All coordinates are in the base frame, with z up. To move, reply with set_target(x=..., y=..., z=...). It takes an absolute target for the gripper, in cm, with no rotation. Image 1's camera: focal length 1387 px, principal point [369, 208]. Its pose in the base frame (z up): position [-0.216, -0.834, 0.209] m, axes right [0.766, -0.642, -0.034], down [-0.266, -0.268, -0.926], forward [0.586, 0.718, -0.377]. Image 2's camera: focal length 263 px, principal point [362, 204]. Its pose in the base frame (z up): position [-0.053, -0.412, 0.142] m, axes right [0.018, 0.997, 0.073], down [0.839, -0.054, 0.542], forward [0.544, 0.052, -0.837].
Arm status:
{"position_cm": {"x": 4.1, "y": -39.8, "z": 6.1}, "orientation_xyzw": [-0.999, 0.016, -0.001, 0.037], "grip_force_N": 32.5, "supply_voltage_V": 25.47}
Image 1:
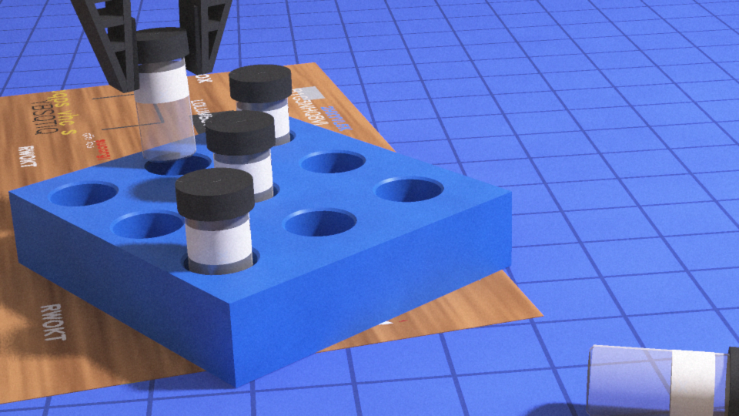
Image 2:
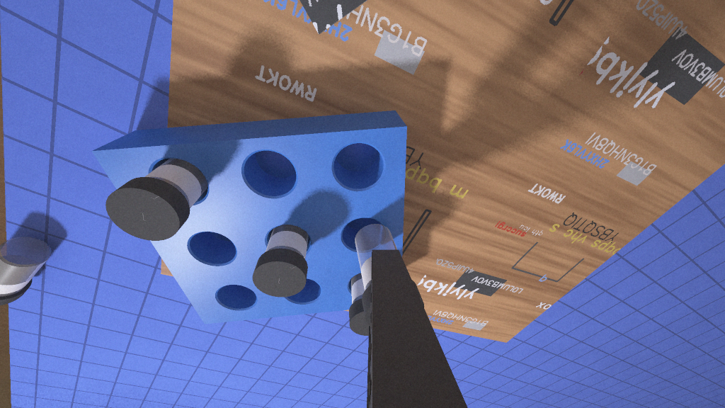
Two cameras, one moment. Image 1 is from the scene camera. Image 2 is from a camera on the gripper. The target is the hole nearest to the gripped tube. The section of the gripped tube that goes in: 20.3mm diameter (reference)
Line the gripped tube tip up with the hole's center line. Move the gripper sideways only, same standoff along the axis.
set_target(x=4.1, y=-40.3, z=6.1)

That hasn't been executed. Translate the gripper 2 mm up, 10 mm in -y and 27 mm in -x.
set_target(x=1.4, y=-40.8, z=6.3)
